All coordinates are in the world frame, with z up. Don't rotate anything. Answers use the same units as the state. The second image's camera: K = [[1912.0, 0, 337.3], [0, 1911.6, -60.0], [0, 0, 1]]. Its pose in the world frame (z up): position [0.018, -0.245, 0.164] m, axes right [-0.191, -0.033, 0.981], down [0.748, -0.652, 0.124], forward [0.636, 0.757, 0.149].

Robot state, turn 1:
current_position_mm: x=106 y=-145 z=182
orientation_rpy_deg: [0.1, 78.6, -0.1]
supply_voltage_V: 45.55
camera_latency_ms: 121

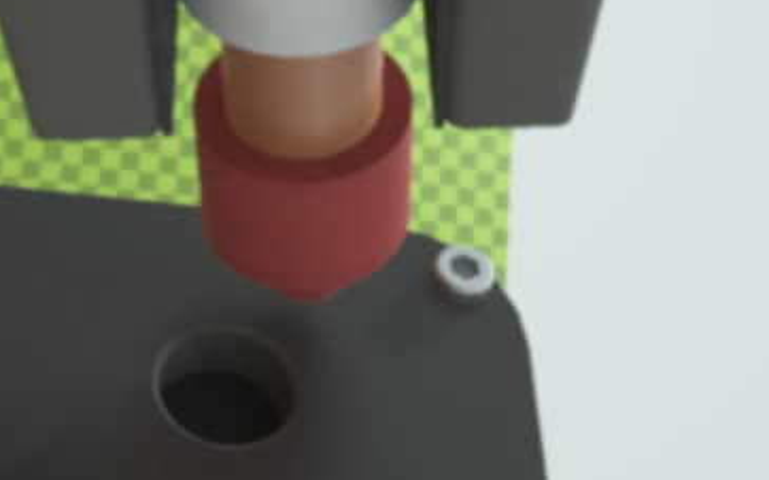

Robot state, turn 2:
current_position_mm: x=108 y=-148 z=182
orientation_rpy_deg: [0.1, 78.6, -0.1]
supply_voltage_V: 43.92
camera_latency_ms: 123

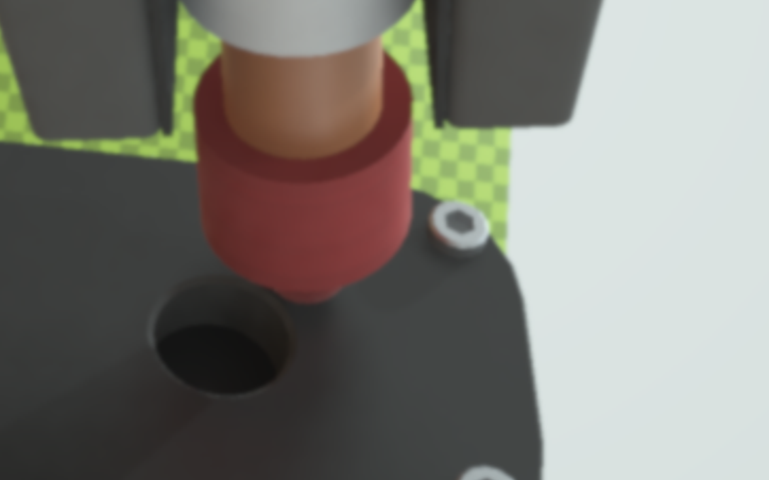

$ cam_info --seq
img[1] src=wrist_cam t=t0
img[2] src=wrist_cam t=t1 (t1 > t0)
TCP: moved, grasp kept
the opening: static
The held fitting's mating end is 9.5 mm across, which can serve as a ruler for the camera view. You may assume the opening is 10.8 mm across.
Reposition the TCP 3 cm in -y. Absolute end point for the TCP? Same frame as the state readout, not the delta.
x=108 y=-178 z=182

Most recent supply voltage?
43.92 V
